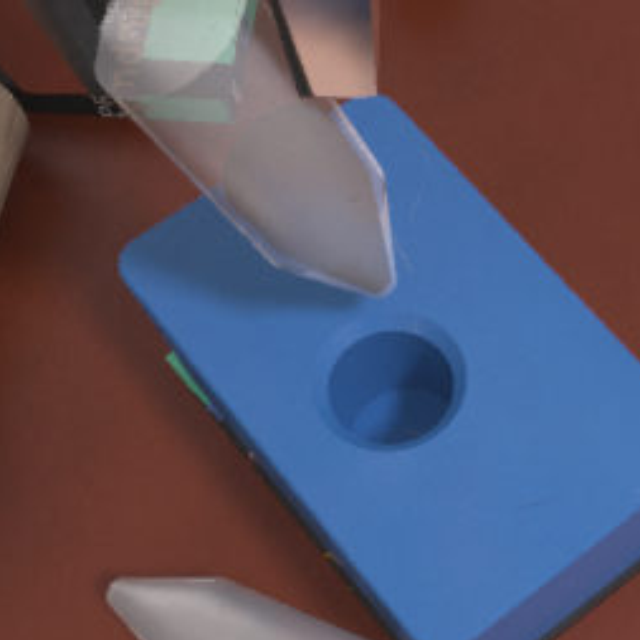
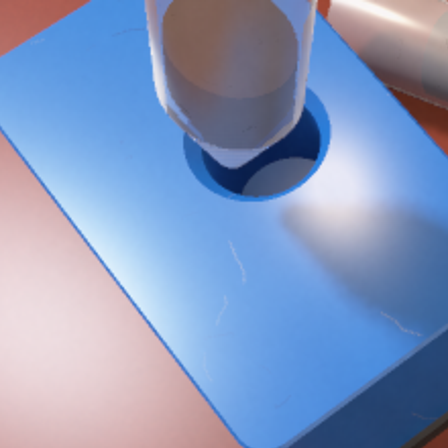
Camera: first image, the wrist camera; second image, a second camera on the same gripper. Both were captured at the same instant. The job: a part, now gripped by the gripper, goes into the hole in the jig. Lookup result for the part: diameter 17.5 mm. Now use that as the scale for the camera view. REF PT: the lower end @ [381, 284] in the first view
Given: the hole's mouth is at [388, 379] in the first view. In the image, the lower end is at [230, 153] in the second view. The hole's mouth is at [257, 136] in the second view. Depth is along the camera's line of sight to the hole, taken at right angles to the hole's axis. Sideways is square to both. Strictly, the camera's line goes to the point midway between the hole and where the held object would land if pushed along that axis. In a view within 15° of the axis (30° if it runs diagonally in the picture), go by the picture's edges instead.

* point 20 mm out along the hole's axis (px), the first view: [364, 298]
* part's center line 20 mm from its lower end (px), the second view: [231, 64]
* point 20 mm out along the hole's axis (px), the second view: [209, 43]
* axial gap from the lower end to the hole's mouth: 9 mm
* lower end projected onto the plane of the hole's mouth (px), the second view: [252, 190]
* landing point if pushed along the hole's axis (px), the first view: [391, 322]
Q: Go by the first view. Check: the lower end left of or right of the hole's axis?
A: right
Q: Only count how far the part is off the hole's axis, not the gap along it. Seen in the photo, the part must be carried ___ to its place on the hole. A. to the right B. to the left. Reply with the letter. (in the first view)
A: B
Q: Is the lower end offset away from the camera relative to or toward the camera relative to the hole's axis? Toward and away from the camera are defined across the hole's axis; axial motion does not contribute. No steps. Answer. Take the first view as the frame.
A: away
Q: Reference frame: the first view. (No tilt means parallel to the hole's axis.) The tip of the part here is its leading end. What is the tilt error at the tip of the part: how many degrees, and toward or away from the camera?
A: 6.7° toward the camera
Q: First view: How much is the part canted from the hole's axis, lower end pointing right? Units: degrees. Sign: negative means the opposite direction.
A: 17.6
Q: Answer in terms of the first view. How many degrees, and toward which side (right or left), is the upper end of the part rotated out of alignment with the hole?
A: 17.6° to the left
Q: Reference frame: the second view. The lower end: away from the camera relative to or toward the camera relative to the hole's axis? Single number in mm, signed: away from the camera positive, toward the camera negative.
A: -8
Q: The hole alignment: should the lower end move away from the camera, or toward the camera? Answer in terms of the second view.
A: away
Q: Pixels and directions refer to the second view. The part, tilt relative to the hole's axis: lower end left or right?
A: left
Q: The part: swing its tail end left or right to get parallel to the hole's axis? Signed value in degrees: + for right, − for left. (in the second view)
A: -15.7
